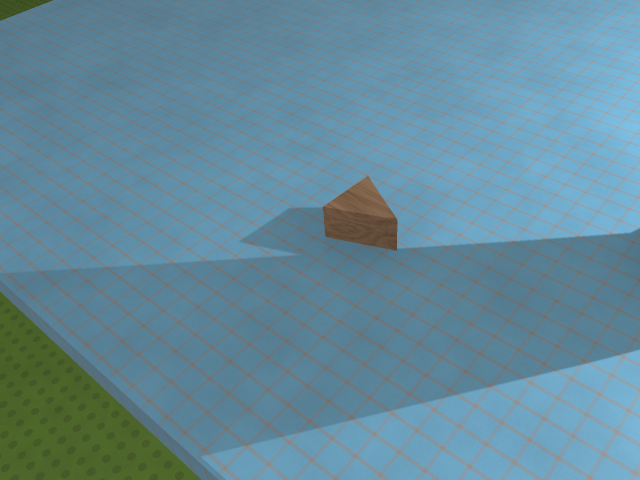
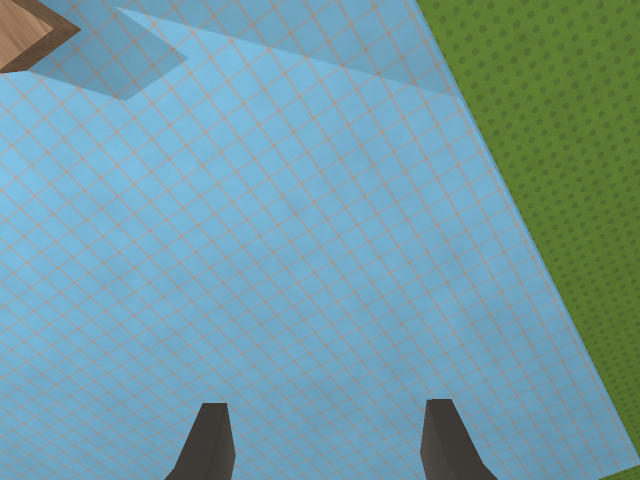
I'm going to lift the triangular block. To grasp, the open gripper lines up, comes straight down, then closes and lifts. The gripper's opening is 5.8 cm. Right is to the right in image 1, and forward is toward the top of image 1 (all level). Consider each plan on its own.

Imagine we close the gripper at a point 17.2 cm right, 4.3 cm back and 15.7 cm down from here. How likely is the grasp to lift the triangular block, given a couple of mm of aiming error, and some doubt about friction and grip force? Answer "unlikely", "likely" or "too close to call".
too close to call

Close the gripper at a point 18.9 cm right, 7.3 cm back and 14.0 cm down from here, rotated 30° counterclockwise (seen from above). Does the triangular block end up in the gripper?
No

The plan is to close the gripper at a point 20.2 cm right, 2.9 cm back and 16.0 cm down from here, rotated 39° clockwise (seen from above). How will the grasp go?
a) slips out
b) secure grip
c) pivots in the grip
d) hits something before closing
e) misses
e

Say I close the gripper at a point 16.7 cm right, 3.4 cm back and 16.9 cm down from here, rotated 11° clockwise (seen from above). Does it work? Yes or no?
No

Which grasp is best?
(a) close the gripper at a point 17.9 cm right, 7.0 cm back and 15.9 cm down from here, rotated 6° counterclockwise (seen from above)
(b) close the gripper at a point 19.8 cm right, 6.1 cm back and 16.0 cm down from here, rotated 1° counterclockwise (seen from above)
(a)

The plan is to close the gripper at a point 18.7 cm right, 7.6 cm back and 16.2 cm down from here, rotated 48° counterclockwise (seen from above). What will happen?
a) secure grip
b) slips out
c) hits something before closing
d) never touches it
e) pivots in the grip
c

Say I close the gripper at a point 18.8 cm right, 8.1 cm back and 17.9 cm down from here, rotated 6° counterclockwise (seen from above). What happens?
A finger hits the table on the way in.
